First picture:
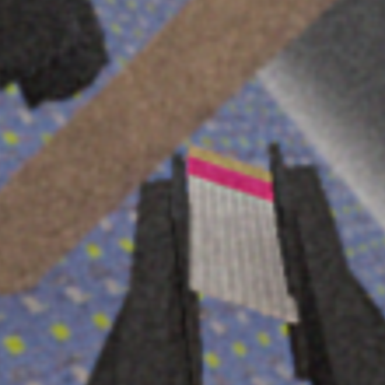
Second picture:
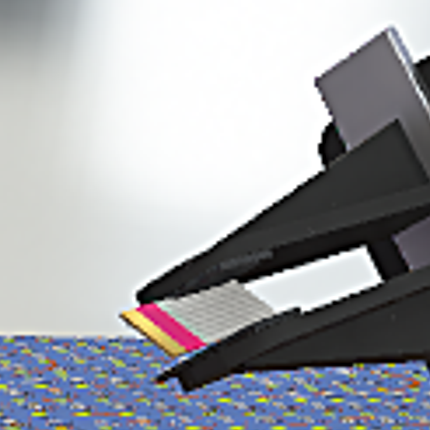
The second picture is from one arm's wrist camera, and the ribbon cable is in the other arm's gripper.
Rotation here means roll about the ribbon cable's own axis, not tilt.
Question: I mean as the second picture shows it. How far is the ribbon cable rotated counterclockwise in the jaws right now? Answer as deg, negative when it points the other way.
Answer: +26
